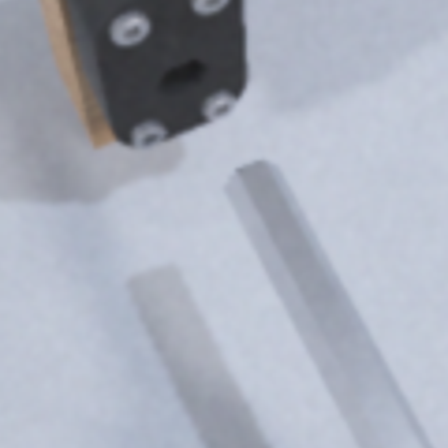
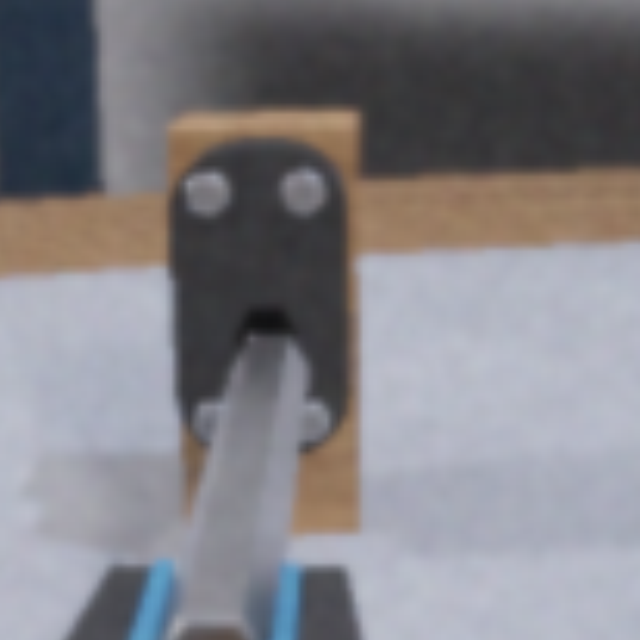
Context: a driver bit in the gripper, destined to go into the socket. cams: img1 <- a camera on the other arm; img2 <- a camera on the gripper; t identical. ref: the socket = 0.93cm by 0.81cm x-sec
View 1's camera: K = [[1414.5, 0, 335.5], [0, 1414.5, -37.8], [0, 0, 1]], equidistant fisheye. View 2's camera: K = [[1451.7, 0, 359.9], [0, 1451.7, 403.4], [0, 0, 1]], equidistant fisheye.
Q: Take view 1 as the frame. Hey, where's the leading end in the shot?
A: (249, 174)

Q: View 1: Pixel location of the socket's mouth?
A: (182, 78)

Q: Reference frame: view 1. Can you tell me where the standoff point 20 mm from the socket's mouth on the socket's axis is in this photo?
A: (237, 183)

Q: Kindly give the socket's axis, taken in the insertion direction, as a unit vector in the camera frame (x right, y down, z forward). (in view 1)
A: [-0.45, -0.73, 0.52]

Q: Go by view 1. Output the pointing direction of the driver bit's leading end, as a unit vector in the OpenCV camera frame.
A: [-0.45, -0.74, 0.50]

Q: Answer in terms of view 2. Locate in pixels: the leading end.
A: (270, 367)

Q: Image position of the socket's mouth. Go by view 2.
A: (266, 338)

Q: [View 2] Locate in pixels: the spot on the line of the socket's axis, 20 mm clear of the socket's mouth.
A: (256, 382)

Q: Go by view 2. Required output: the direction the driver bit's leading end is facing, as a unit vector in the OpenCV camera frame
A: [0.00, -0.32, 0.95]

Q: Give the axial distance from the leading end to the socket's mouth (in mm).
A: 20.4 mm

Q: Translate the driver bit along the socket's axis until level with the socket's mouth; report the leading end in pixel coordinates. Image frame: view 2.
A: (280, 323)

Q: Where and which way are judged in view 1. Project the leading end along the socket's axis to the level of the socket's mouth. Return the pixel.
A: (192, 67)

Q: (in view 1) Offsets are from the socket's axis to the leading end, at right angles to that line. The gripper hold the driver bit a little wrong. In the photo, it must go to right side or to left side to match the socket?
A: Left side

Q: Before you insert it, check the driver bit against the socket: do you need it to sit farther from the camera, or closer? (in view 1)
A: Farther

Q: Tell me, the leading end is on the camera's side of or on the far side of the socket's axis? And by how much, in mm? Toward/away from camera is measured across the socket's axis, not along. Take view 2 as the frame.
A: camera's side, 2.3 mm
